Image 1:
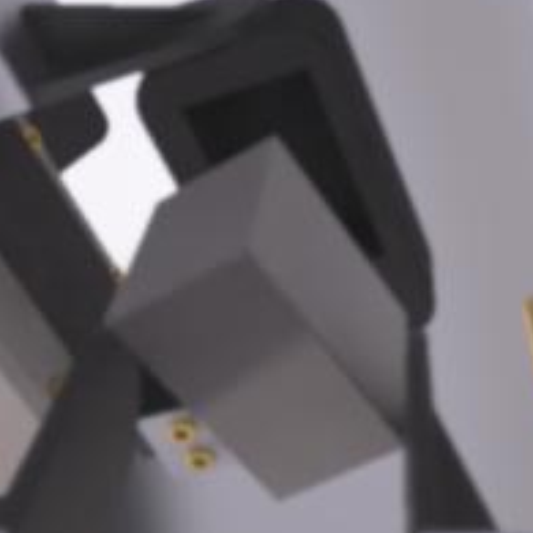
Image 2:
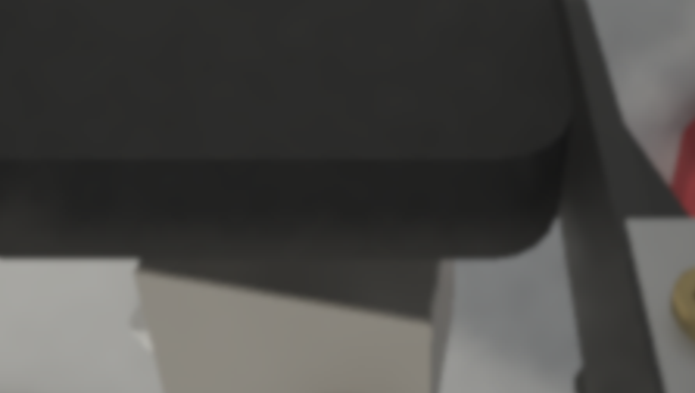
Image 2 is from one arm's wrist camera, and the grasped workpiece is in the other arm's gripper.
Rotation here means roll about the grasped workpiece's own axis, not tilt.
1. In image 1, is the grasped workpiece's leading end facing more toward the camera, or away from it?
Away
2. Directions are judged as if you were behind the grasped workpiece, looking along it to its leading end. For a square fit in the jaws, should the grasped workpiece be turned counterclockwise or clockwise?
Clockwise
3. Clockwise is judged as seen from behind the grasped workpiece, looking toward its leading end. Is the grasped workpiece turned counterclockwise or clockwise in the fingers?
Counterclockwise
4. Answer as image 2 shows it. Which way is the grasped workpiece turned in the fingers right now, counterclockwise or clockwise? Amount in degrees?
Clockwise, 32 degrees
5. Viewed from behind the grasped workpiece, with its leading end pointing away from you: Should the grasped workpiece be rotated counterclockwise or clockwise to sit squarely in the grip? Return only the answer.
Clockwise
